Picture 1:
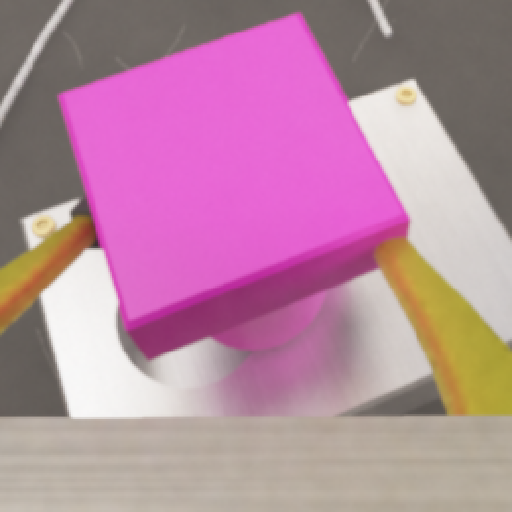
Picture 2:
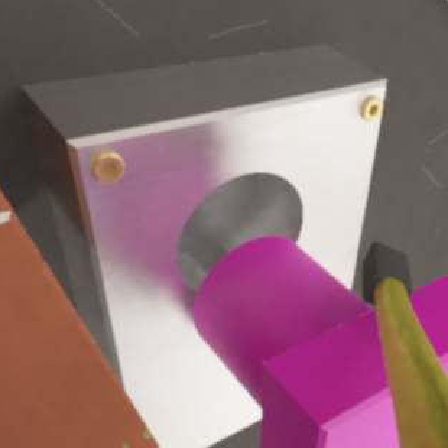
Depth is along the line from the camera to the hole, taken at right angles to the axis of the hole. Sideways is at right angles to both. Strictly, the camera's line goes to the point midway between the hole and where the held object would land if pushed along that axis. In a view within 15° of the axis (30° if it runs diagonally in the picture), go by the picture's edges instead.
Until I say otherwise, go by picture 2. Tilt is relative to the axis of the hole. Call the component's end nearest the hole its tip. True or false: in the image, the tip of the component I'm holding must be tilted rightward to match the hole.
True

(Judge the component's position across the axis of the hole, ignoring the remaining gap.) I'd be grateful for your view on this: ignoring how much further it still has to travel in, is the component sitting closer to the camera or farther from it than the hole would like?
farther

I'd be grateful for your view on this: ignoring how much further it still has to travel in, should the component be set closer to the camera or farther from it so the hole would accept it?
closer
